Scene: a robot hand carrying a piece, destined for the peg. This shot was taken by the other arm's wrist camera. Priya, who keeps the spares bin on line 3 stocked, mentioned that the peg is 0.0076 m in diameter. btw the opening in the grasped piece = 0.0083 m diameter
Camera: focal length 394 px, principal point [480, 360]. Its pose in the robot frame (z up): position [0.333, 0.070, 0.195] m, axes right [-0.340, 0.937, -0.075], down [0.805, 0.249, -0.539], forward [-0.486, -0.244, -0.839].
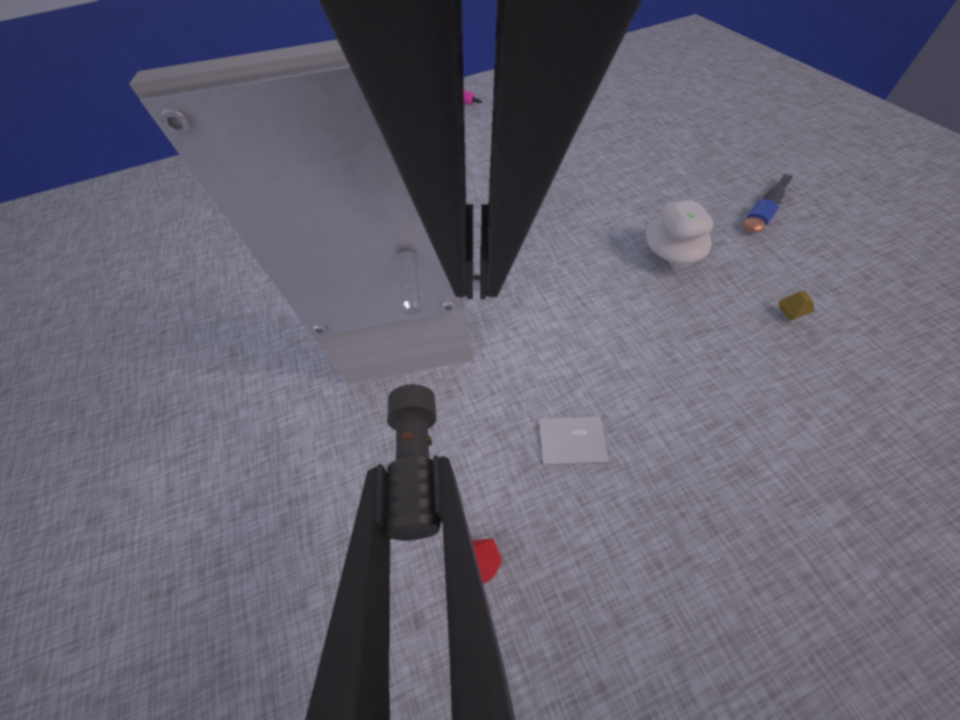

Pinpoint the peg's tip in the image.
[411, 311]

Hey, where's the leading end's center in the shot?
[411, 397]

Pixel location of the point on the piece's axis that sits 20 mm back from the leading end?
[412, 453]

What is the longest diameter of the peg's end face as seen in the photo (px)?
12

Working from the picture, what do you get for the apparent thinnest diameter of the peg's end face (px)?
8

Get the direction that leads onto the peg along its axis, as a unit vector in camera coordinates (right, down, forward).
[-0.17, -0.82, 0.54]

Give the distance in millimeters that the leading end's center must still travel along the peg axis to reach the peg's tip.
30.5 mm

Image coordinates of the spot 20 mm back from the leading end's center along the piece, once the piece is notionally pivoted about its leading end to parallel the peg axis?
[416, 456]

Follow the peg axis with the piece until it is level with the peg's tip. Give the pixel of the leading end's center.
[405, 325]

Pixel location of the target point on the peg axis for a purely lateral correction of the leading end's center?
[419, 385]

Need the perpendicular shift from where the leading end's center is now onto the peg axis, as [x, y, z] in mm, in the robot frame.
[-1.9, 3.3, 6.9]

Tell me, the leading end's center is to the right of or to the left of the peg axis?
left

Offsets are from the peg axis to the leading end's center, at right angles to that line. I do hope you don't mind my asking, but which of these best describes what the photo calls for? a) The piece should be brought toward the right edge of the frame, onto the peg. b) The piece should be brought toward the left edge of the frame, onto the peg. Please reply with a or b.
a

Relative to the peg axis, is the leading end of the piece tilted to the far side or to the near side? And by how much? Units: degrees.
7° to the far side

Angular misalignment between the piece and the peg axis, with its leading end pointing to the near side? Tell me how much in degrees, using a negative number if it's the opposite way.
-7

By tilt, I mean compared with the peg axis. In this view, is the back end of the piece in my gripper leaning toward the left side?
Yes

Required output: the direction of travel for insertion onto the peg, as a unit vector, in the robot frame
[-0.87, -0.49, 0.00]

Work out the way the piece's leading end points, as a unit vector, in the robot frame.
[-0.88, -0.46, -0.13]

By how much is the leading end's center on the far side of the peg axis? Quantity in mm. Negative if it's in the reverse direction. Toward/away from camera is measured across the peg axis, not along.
7.4

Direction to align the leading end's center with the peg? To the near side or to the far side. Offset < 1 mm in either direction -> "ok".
near side
